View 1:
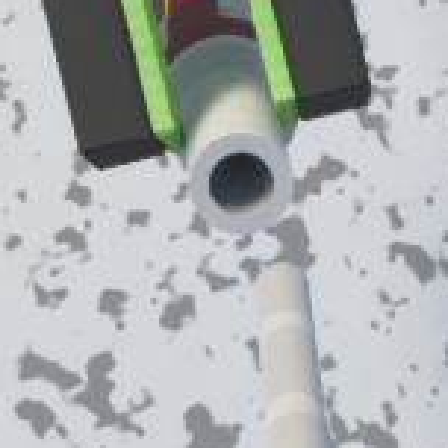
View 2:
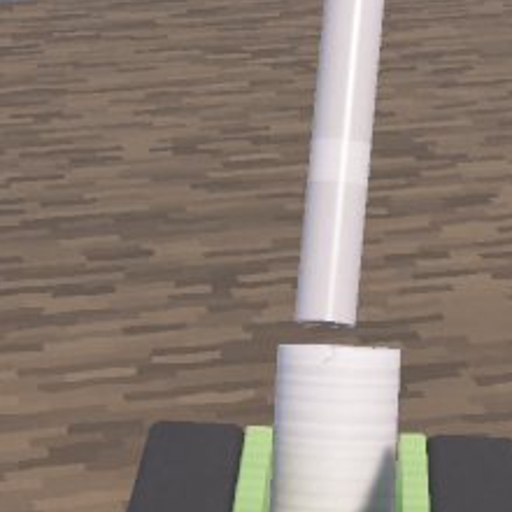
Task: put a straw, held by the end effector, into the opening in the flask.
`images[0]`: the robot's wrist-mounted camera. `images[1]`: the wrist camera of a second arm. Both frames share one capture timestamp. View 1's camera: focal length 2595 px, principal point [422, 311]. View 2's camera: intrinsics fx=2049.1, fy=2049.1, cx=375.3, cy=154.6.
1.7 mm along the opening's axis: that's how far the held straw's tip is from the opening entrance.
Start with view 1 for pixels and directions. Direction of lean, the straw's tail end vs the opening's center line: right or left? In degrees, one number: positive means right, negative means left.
-1

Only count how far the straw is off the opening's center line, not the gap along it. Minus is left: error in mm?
4 mm

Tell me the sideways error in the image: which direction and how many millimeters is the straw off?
Right, 4 mm

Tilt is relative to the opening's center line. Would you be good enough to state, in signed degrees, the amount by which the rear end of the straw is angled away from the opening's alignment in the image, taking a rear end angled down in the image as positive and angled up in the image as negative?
+6°

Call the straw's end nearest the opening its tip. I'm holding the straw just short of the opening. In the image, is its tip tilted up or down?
Up

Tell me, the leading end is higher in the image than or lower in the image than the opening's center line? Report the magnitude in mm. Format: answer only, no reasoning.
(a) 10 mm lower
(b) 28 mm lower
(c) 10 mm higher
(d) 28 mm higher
a

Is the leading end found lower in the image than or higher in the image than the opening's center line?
Lower
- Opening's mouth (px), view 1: [241, 184]
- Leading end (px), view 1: [282, 288]
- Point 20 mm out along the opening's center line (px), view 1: [250, 235]
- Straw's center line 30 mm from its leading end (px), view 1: [295, 419]
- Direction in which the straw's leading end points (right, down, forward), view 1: [-0.09, -0.38, 0.92]
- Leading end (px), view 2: [324, 323]
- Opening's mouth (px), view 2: [339, 347]
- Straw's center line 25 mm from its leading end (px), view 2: [350, 40]
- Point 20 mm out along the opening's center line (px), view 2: [351, 100]
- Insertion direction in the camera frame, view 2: [-0.05, 1.00, -0.07]
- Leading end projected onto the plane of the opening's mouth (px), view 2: [323, 342]
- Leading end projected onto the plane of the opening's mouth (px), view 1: [281, 283]
